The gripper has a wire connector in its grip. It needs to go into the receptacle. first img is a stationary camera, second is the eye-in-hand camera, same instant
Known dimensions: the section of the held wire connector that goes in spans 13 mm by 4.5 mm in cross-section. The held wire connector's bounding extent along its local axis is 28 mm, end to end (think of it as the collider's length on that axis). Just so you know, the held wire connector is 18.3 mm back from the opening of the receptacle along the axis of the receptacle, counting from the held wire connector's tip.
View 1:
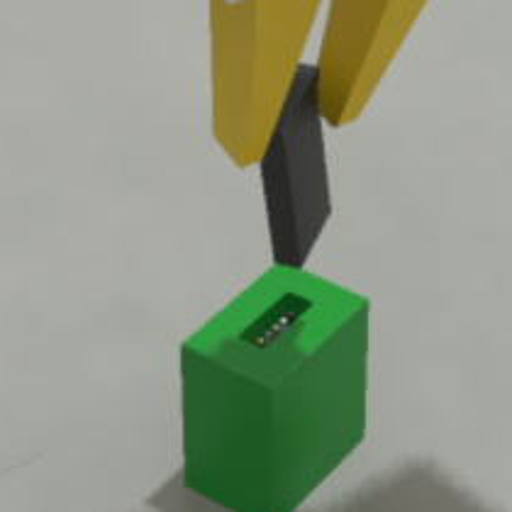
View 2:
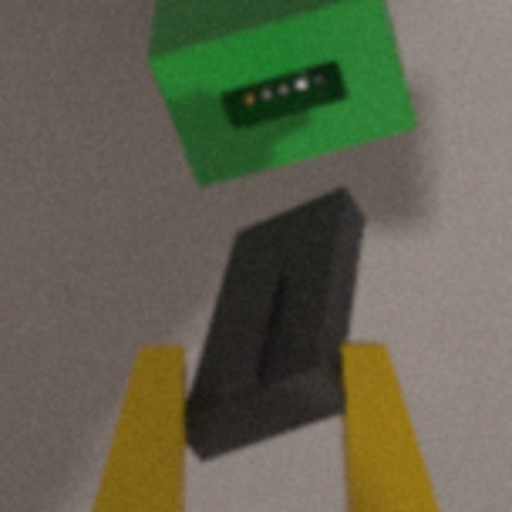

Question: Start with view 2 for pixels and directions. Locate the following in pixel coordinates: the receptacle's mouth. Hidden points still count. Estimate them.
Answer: [284, 95]
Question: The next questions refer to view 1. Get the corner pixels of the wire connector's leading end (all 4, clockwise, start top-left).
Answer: [305, 205], [332, 211], [301, 271], [272, 264]
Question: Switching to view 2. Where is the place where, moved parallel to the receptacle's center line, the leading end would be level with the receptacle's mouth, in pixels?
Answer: [294, 136]
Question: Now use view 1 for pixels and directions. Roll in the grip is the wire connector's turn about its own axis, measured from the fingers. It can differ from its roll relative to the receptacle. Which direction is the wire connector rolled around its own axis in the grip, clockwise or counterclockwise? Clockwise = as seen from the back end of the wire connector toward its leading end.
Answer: Counterclockwise
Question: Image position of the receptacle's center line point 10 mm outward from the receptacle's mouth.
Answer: [276, 268]
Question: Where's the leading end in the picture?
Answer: [303, 237]
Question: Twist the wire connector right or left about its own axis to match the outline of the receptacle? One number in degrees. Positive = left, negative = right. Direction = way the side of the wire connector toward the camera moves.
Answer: 14
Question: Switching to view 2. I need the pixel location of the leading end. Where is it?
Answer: [300, 224]
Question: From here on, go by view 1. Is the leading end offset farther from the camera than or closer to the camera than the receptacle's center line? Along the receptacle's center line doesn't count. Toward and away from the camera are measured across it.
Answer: Closer
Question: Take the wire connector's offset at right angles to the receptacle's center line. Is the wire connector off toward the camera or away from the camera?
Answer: toward the camera
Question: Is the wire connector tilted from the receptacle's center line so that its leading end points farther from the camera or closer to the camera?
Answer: Farther
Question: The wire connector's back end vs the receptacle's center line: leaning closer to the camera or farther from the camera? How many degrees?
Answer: Closer, 7°
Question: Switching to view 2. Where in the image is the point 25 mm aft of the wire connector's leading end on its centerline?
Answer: [262, 394]
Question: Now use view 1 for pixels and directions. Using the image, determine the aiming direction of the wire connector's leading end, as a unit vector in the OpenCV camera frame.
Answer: [0.09, 0.79, 0.61]
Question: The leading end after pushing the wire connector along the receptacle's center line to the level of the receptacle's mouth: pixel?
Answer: [302, 333]
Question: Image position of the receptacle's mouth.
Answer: [276, 319]
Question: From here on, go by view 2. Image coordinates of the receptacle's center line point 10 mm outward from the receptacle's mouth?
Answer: [286, 139]
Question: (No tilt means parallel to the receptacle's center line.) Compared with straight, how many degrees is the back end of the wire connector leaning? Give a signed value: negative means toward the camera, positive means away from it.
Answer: +2°
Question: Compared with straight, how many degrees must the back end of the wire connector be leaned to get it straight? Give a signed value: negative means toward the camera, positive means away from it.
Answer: -2°
